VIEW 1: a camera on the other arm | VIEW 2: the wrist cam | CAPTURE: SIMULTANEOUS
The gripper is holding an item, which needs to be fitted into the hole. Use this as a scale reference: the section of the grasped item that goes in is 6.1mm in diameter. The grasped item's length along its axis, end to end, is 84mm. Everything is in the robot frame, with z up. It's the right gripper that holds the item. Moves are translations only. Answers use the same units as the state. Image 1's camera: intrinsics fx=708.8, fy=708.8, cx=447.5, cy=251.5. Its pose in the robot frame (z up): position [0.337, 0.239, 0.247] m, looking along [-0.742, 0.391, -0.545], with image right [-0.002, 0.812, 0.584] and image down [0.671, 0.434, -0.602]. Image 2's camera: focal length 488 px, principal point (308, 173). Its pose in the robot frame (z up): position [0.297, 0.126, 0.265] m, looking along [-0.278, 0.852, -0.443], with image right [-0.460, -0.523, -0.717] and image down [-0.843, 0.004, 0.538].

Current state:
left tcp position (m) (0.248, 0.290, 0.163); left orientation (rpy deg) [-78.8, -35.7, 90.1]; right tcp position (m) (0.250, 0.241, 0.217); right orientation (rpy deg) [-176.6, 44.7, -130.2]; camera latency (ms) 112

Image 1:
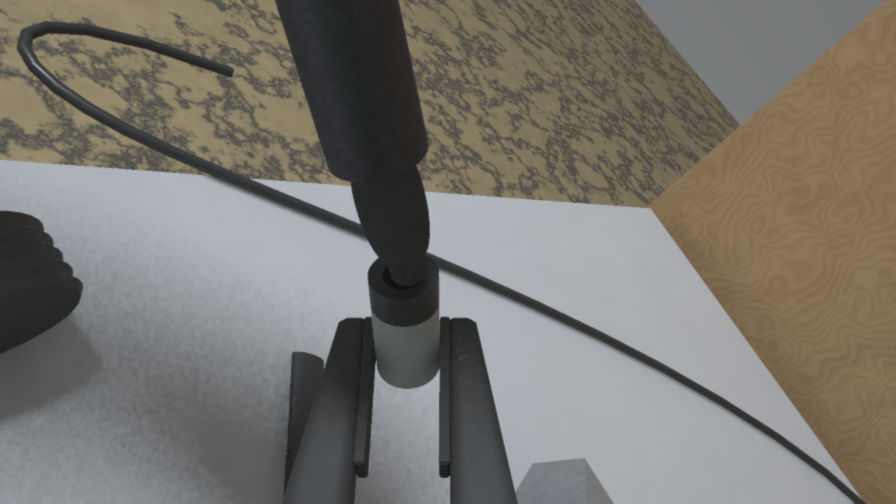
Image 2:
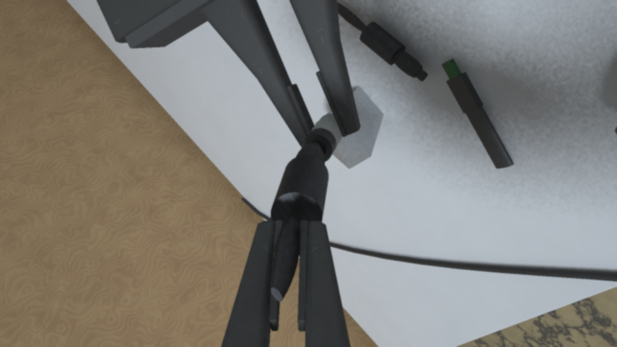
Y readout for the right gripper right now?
0.241
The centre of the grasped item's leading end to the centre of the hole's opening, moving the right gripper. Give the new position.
(0.249, 0.240, 0.216)
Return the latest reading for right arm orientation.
[-176.6, 44.7, -130.2]
